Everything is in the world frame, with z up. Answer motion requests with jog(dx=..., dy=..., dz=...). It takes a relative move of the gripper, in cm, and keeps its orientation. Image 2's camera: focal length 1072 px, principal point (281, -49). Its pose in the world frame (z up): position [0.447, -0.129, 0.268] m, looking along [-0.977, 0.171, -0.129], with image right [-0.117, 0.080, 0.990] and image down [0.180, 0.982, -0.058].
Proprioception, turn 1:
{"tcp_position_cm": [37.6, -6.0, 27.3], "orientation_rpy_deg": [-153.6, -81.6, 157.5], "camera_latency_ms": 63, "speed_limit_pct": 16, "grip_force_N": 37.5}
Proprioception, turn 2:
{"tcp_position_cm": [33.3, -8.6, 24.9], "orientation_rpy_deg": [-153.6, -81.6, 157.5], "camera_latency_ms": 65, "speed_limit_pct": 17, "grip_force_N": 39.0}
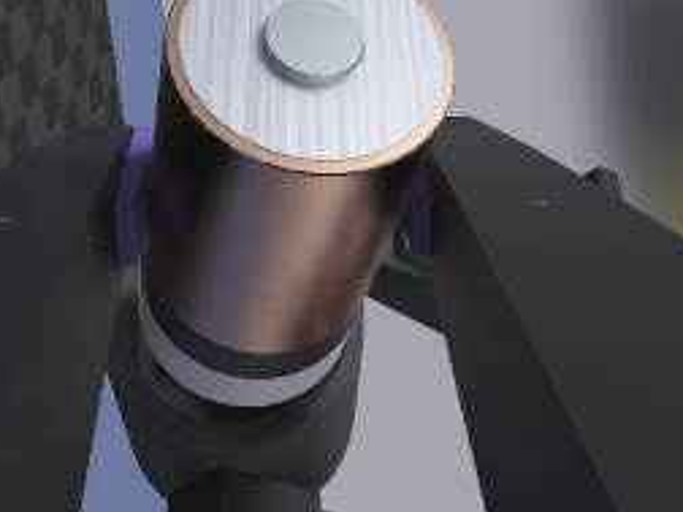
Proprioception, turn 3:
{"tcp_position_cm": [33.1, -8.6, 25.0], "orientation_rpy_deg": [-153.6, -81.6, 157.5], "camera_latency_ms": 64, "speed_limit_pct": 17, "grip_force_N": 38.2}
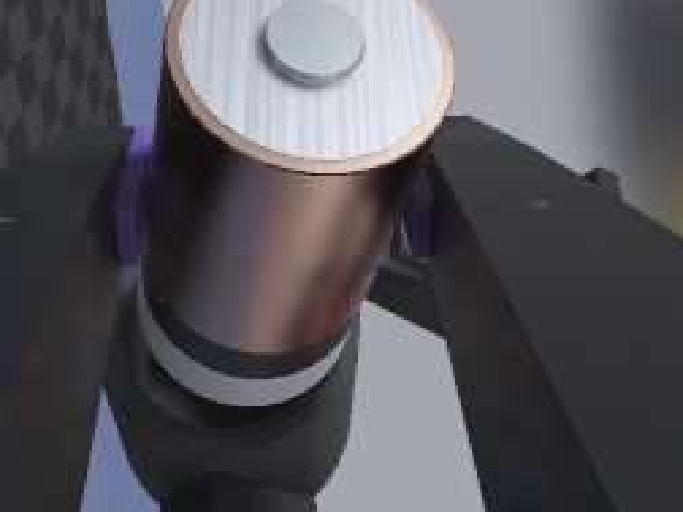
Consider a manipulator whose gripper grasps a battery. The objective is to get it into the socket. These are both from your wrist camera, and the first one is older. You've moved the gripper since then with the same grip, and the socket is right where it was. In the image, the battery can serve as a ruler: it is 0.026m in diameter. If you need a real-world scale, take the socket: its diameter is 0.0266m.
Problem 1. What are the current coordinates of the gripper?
[33.1, -8.6, 25.0]
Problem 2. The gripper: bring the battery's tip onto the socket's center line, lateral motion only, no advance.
jog(dx=-0.1, dy=-0.1, dz=-0.3)
